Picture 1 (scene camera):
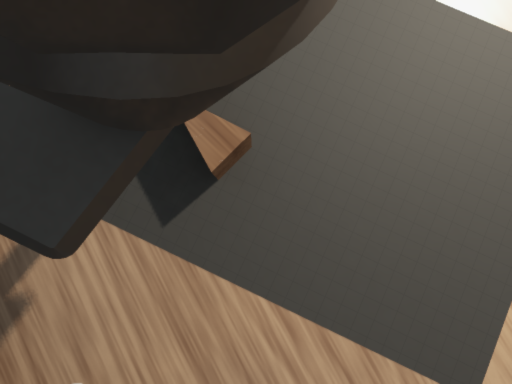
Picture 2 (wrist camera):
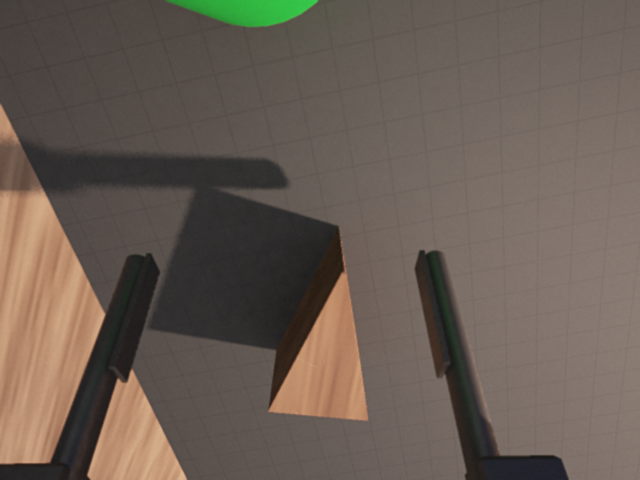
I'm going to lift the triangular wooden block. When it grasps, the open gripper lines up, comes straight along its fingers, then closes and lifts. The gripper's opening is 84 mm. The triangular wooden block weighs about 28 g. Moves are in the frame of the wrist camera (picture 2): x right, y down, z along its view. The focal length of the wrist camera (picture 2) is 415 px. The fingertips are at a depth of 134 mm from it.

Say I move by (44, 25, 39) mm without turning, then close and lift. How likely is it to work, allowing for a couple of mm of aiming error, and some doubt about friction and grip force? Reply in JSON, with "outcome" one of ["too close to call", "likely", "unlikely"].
{"outcome": "unlikely"}
